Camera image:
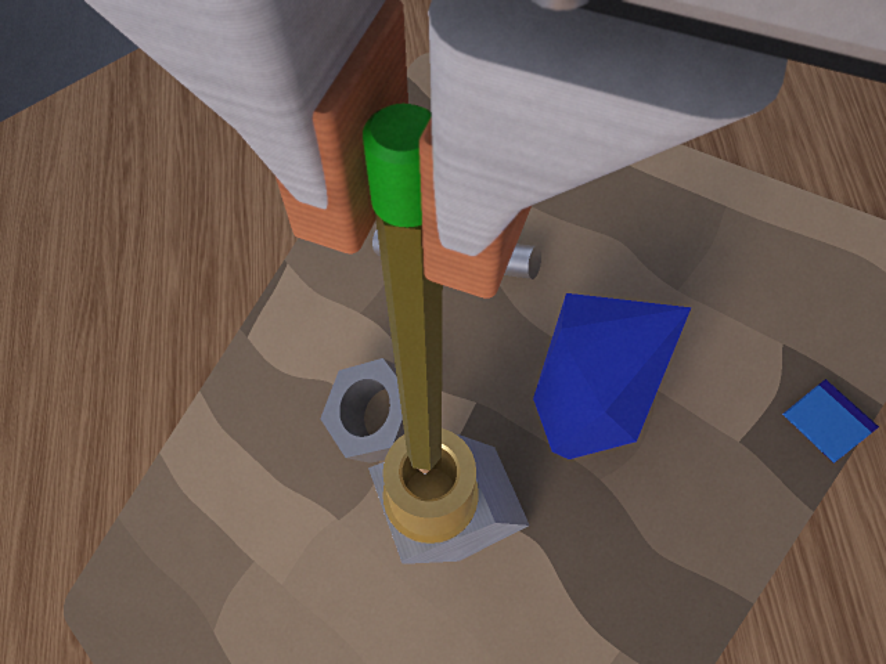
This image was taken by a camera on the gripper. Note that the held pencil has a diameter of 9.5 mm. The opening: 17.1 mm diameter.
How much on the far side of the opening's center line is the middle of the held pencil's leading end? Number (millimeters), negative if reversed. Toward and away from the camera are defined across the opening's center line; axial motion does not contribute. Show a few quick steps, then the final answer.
Leading end at (425,472), opening at (429,470)
Gap along the axis ≈ 10.9 mm
Pushed straight in, it lands at (426,482)
Its miss has a component of 11.6 px toward the camera
Scale that way ≈ 3.18 px/mm
Offset = 11.6 / 3.18 = 3.6 mm
Answer: -3.6
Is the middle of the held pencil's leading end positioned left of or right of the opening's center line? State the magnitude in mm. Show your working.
Leading end at (425,472), opening at (429,470)
Gap along the axis ≈ 10.9 mm
Pushed straight in, it lands at (426,482)
Its miss has a component of 4.2 px left
Scale that way ≈ 3.24 px/mm
Offset = 4.2 / 3.24 = 1.3 mm
Answer: Left, 1.3 mm
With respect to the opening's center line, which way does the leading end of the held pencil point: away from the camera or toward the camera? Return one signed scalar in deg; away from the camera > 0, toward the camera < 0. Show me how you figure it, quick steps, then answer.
If it were straight, the held pencil would be seen about 16° from end-on
It's seen about 17° from end-on
Its tail end leans 17 - 16 = 1° away from the camera, so its leading end points toward the camera
Answer: -1
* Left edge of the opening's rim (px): (402,472)
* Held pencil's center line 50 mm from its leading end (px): (421,409)
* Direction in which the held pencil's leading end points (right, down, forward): [0.00, 0.47, 0.88]
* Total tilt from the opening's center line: 0 degrees
